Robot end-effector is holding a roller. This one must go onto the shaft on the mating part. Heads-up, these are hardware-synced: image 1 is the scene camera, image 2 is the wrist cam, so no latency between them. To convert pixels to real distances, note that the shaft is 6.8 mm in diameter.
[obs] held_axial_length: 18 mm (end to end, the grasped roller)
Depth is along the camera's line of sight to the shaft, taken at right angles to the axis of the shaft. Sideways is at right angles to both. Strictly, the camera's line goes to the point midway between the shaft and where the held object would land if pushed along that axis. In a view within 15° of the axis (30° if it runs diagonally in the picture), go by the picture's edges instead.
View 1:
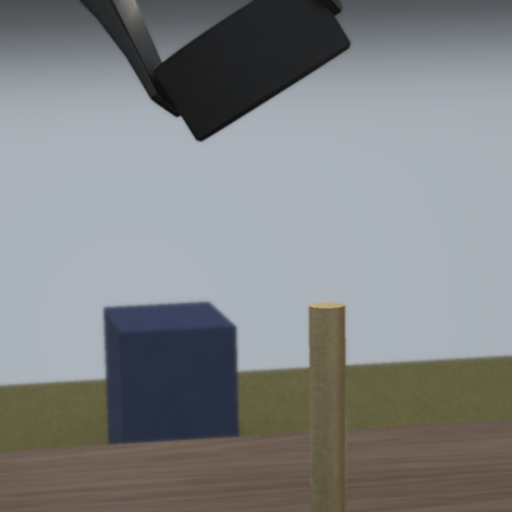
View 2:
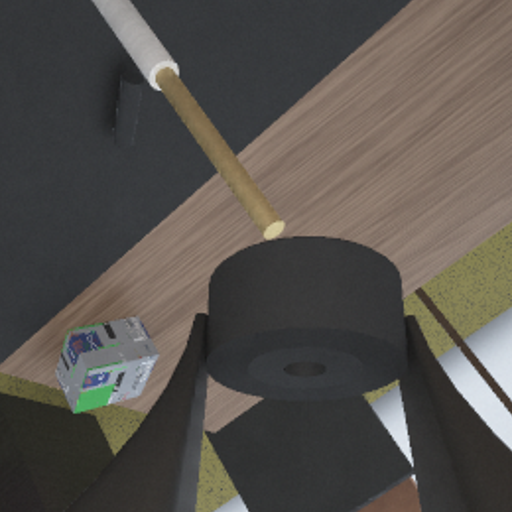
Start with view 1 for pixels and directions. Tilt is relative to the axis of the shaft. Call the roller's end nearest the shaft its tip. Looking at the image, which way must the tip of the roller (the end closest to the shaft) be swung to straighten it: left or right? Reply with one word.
left

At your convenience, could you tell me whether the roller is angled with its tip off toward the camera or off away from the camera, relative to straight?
Toward

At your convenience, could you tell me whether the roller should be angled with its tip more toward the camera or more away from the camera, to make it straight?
Away

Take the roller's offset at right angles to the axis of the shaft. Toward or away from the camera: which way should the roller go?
Toward the camera

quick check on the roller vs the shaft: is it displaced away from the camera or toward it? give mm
away from the camera, 38.2 mm

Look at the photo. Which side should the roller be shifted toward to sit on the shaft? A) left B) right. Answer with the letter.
B

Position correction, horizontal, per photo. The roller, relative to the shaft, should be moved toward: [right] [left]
Right
